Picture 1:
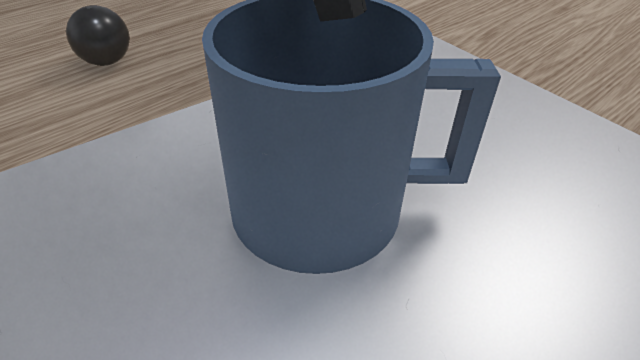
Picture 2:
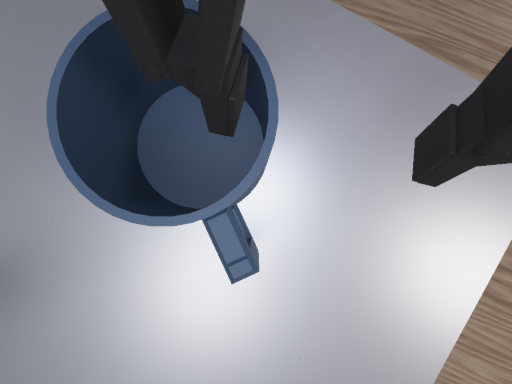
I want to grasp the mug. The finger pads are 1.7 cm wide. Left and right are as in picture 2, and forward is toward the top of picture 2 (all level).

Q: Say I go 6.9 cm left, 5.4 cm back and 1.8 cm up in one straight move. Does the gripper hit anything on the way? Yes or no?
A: No
